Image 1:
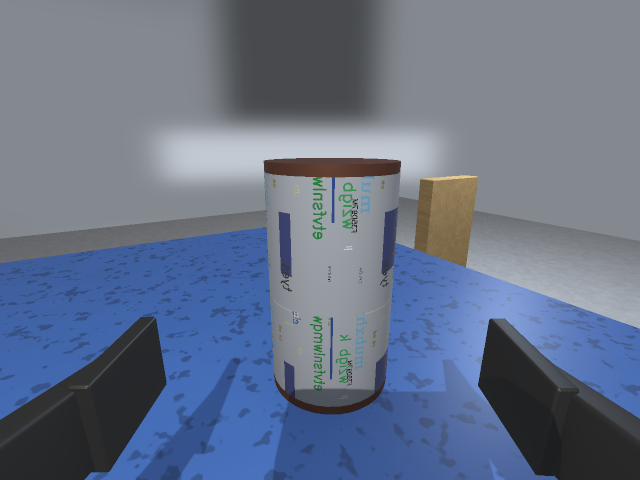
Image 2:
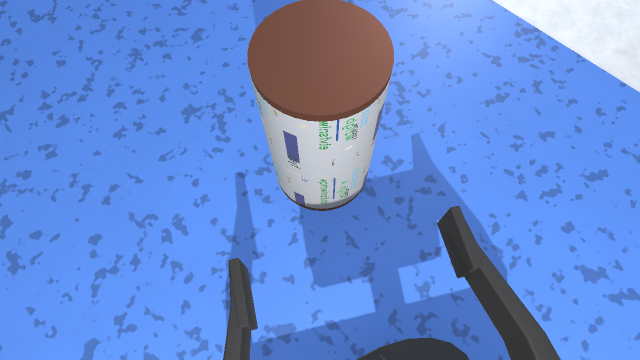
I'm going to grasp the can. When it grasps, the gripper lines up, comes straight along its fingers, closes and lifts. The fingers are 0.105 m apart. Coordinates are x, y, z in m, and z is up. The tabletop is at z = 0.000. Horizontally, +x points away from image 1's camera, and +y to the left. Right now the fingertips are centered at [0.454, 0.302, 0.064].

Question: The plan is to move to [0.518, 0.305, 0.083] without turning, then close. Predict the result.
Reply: It's held firmly, and lifts cleanly.

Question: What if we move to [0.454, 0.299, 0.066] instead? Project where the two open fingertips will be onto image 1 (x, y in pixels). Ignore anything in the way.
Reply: [170, 345] and [492, 346]

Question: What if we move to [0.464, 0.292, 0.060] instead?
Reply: [202, 343] and [492, 344]

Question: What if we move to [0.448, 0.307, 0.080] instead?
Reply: [126, 318] and [479, 320]

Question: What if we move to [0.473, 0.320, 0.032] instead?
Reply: [148, 389] and [403, 390]

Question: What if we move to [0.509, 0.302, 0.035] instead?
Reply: [220, 334] and [422, 335]

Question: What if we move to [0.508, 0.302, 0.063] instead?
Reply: [214, 284] and [428, 285]

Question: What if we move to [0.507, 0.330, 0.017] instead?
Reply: [168, 365] and [366, 366]

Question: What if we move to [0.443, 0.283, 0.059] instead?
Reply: [208, 388] and [558, 390]
